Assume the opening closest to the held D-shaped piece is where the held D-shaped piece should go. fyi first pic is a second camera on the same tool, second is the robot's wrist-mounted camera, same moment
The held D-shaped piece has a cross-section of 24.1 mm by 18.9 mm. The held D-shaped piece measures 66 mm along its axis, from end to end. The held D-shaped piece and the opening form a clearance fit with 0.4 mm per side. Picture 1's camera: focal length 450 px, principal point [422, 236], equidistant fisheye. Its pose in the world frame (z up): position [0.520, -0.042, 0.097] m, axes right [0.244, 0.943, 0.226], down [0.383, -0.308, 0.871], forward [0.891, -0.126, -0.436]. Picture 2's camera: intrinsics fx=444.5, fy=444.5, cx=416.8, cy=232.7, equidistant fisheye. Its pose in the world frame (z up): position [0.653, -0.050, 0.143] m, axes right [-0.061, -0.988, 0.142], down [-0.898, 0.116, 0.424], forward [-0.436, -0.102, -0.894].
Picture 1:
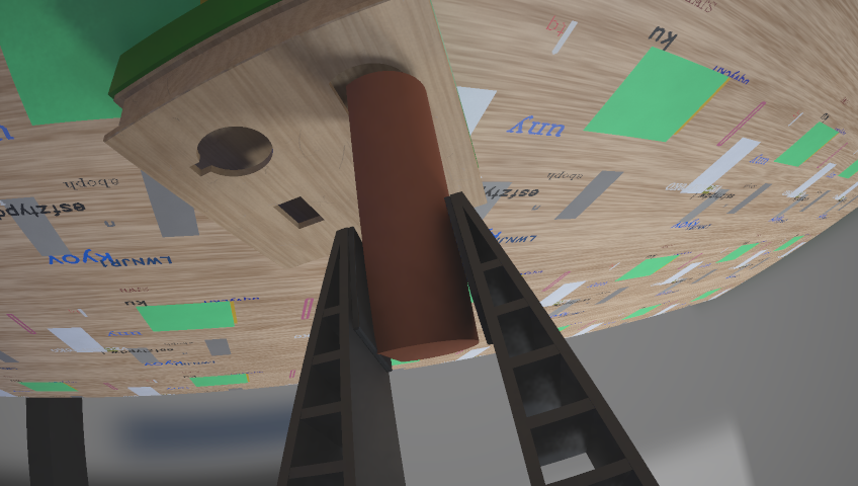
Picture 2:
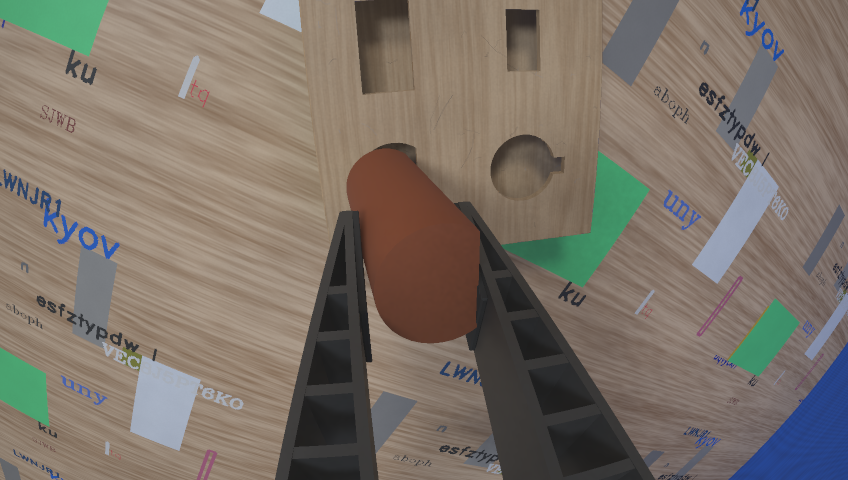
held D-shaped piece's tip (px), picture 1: [382, 101]
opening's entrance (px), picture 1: [367, 97]
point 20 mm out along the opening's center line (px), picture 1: [380, 153]
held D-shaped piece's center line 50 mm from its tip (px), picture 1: [410, 281]
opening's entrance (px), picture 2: [395, 180]
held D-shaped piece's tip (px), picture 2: [384, 186]
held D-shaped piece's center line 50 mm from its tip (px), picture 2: [421, 251]
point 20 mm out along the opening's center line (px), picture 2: [402, 203]
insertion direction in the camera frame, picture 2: [-0.14, -0.42, 0.89]
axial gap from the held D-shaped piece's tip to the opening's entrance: 3.8 mm
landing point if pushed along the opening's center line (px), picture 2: [384, 182]
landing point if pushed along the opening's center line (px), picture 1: [380, 92]
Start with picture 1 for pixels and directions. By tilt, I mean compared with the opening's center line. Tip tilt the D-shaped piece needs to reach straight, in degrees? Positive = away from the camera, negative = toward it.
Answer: +4°
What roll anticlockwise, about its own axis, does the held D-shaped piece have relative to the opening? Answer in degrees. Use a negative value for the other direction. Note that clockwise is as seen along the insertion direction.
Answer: -2
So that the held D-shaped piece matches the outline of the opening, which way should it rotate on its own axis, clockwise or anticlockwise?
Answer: anticlockwise
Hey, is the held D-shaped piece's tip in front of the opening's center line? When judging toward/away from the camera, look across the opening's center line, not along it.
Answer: yes
